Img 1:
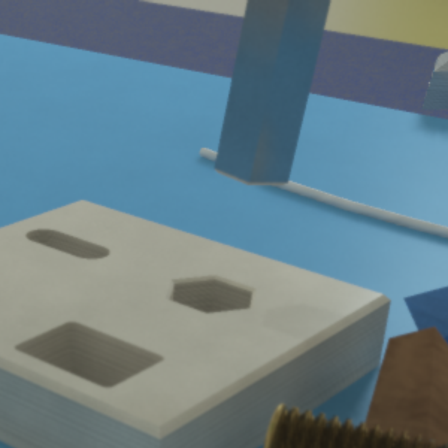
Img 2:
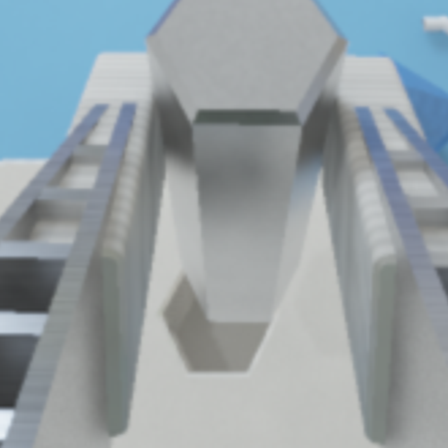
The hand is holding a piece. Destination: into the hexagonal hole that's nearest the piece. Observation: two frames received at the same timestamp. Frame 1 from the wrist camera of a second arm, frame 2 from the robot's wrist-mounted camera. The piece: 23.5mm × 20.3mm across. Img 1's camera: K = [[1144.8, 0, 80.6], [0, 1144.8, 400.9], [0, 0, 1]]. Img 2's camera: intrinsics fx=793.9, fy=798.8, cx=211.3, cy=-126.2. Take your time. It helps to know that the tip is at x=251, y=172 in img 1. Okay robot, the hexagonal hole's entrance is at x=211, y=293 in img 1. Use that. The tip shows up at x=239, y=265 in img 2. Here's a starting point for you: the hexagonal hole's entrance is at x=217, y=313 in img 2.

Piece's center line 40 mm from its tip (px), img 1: x=283, y=25
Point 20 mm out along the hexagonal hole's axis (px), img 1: x=217, y=229
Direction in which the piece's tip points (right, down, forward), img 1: [-0.13, 0.84, 0.53]
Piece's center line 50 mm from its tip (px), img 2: x=242, y=168
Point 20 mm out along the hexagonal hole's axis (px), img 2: x=206, y=292
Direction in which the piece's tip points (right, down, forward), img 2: [0.02, 0.66, 0.75]
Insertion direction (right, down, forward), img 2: [0.12, 0.65, 0.75]
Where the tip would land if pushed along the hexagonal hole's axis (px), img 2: x=255, y=311
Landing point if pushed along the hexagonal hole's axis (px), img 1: x=237, y=301
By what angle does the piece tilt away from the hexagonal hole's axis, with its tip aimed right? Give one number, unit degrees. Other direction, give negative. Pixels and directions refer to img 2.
-6
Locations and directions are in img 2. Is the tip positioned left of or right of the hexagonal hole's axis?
Right
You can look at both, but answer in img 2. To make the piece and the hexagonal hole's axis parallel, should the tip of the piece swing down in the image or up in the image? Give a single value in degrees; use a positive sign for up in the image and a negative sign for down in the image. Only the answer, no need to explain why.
+1
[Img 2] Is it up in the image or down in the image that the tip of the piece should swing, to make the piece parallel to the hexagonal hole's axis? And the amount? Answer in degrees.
Up, 1 degree
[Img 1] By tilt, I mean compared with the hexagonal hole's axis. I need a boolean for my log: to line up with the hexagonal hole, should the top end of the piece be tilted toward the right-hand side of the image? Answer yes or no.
no
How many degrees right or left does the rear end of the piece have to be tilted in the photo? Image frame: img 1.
6° left.
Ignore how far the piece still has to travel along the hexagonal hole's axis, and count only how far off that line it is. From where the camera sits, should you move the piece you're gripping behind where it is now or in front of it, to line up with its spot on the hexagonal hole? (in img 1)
Behind
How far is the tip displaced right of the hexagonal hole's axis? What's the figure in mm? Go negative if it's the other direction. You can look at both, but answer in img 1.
+7.8
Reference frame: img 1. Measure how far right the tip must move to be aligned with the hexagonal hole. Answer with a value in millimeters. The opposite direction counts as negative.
-7.8
